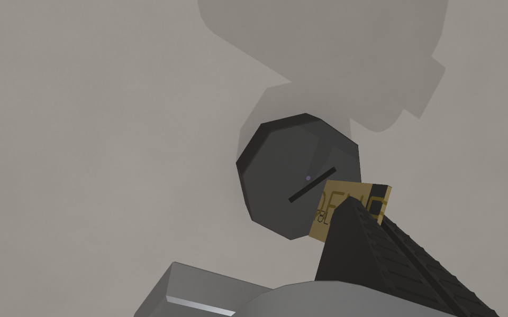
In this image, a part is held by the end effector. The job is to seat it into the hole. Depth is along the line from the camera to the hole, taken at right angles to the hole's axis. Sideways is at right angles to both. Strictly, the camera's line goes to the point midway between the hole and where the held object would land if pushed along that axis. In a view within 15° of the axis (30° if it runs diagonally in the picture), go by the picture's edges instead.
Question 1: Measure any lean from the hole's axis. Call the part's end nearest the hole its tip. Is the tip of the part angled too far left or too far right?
Too far left
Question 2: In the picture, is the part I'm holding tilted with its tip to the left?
Yes
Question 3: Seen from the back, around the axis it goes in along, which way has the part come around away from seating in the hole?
Counterclockwise
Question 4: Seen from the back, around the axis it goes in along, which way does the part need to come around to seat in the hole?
Clockwise
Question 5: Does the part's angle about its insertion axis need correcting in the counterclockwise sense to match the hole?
No.
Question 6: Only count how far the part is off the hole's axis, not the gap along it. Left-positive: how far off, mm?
4.7 mm
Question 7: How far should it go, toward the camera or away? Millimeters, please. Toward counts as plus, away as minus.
+3.4 mm
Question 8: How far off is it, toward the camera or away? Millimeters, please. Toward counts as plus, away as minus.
-3.4 mm
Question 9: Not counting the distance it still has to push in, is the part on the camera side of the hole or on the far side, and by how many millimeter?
On the far side, 3.4 mm.
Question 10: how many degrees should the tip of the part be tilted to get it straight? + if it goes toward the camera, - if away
+4°
